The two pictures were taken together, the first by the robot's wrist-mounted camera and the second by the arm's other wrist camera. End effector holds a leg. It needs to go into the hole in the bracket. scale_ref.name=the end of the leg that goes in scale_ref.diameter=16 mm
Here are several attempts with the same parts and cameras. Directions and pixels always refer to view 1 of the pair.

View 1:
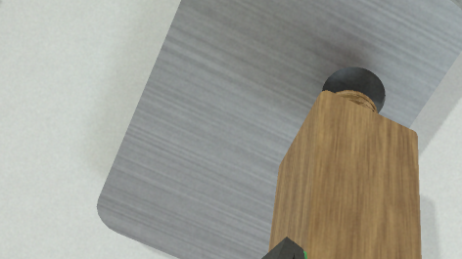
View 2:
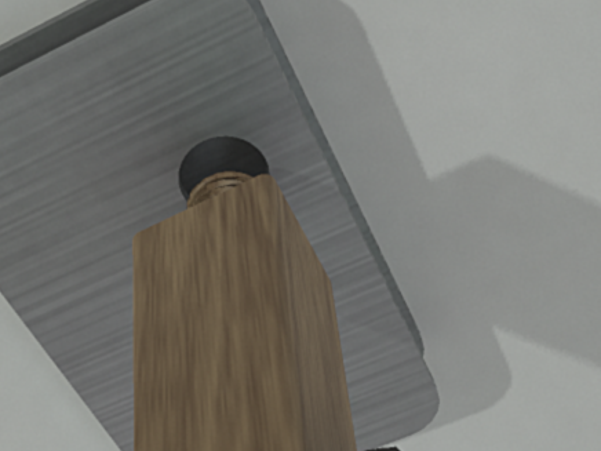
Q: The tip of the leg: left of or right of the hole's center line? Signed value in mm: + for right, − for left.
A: -1
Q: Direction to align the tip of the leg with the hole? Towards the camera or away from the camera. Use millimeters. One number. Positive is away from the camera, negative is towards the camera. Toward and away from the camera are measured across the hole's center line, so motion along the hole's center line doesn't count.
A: -2
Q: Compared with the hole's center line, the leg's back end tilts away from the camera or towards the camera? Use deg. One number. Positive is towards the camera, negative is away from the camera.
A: 0
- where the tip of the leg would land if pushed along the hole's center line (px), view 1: (349, 101)

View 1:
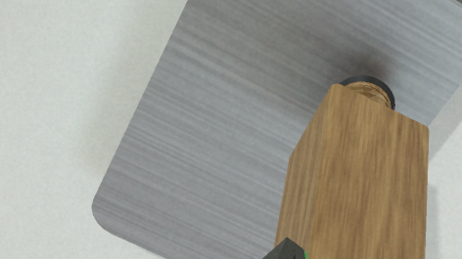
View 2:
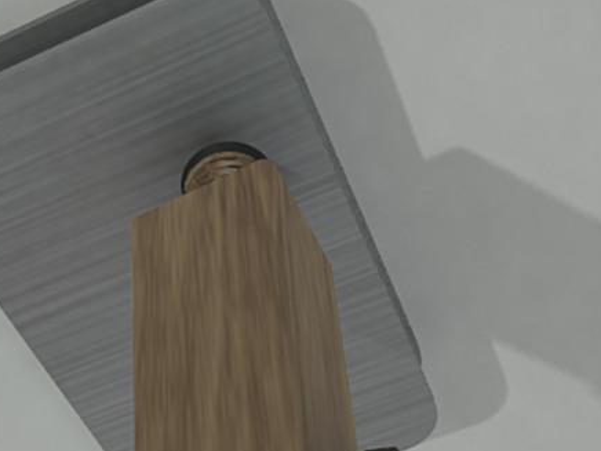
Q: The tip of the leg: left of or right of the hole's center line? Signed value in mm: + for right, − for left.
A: 0
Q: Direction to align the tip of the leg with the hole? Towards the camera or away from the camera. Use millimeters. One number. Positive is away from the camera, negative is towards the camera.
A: 0
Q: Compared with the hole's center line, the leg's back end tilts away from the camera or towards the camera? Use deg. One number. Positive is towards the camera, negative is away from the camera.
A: -2
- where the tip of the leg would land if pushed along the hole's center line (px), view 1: (361, 105)

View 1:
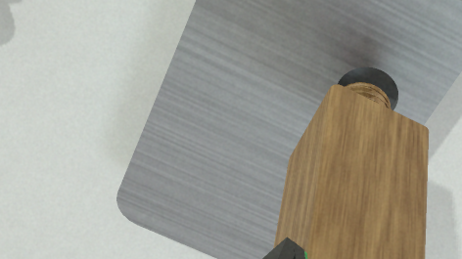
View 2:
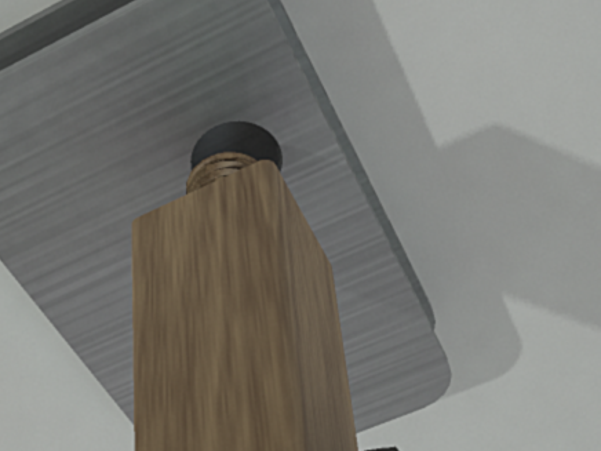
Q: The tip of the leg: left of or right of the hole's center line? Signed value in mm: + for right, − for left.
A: -1
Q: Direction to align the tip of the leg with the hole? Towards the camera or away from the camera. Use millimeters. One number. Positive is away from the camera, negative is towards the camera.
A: 2
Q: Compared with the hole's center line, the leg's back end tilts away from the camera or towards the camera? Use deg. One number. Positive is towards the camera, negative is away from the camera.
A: 0
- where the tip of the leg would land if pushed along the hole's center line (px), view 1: (363, 90)

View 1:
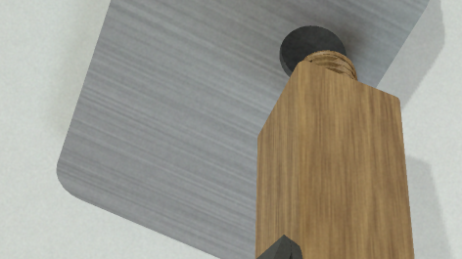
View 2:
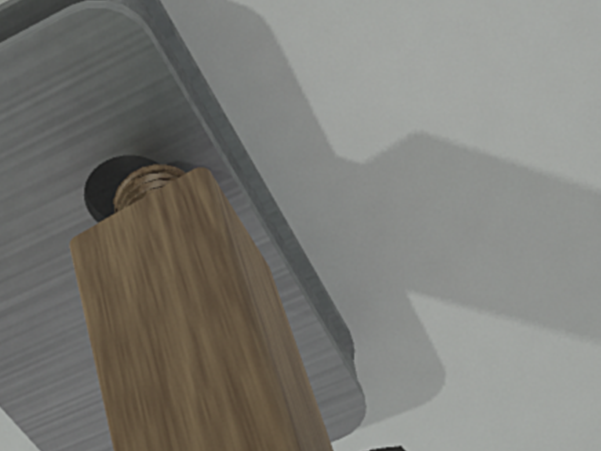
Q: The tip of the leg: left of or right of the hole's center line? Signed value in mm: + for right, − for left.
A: 4
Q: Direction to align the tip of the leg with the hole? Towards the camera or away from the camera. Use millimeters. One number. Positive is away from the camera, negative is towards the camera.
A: -2
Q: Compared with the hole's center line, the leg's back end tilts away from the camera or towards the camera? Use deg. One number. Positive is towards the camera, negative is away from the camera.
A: -5
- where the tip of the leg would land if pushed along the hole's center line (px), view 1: (327, 68)

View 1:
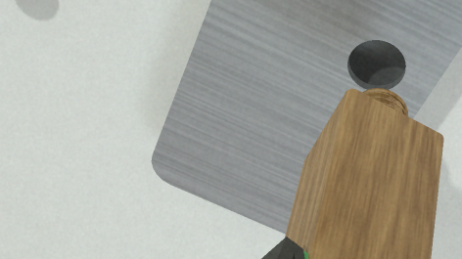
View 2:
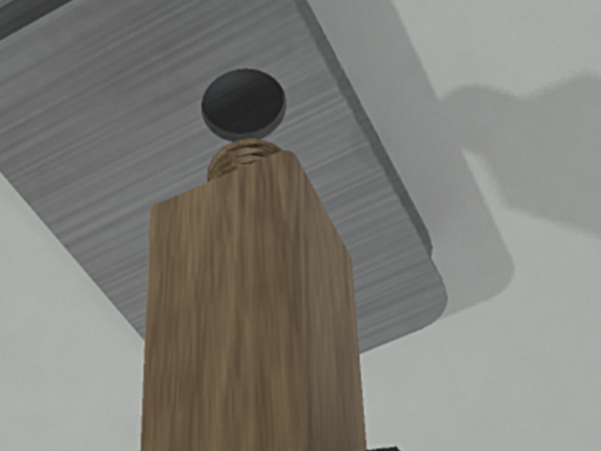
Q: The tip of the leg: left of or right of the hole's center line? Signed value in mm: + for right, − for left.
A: 3
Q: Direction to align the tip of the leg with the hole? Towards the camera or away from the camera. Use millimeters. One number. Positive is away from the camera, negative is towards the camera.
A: 4
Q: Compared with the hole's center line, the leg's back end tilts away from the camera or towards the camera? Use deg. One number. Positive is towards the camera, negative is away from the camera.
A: 4
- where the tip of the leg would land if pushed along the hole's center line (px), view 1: (387, 56)

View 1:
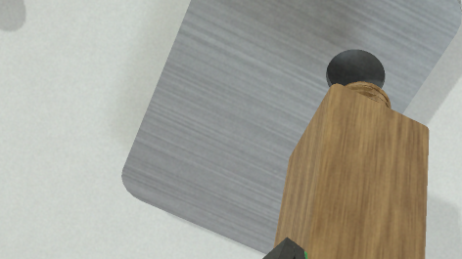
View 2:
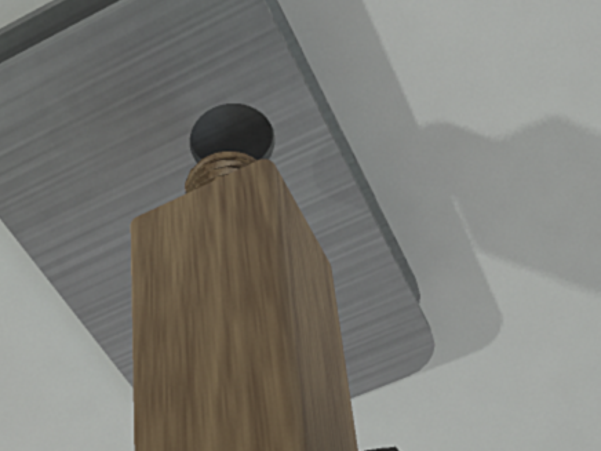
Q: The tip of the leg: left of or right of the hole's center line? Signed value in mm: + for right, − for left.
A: 3
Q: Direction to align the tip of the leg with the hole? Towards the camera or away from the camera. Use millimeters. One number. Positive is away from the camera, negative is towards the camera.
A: 5
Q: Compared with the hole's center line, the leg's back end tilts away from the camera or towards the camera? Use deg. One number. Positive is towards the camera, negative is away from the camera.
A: 0
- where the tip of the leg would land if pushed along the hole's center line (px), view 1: (366, 62)
